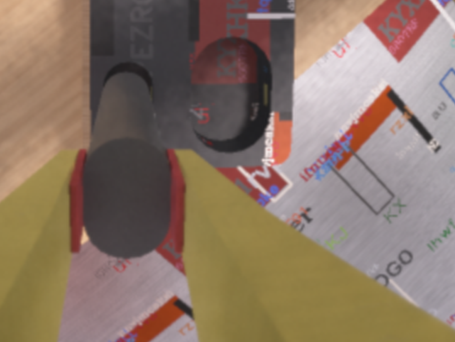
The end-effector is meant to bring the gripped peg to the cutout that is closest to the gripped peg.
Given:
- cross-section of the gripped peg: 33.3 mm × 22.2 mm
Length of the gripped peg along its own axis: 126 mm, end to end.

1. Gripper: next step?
It's lined up and straight, so slide it straight in.
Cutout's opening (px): (128, 97)
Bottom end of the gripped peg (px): (125, 106)
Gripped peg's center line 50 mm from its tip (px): (126, 131)
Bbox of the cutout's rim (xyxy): [103, 62, 153, 131]
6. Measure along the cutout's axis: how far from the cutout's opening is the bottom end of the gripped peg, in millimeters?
Unclear from nearly end-on: probably 11 to 41 mm. A look from the side would settle it.
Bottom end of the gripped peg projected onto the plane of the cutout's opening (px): (125, 97)
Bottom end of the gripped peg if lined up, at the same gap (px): (128, 106)
